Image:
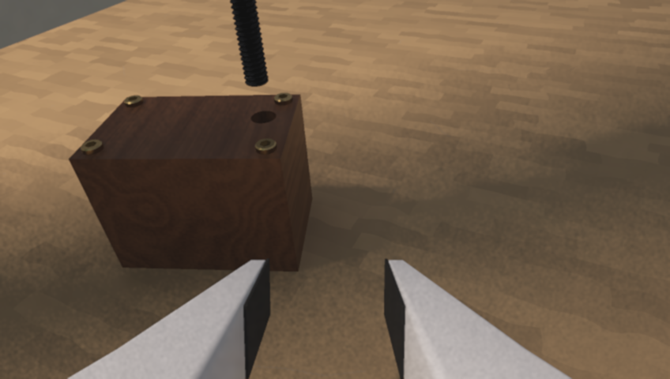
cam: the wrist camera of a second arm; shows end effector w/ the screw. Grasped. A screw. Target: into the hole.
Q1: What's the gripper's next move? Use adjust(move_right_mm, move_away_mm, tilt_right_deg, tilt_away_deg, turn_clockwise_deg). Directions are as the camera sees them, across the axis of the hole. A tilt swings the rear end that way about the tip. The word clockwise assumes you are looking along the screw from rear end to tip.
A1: adjust(0.1, -0.1, 0, 0, 0)
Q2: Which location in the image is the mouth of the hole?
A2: (263, 116)
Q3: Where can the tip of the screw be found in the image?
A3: (257, 82)
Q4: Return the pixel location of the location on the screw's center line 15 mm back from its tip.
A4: (249, 37)
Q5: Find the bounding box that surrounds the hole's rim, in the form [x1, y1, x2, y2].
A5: [250, 110, 276, 123]
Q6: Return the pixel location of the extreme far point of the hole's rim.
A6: (262, 111)
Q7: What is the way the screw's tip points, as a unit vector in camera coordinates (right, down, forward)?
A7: [0.06, 0.79, 0.61]
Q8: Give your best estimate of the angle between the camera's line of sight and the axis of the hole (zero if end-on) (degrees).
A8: 62.0
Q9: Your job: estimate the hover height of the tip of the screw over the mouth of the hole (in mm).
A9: 13
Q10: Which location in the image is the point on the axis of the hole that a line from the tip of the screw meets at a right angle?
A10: (257, 82)
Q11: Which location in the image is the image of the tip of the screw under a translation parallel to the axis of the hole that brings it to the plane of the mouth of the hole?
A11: (263, 116)
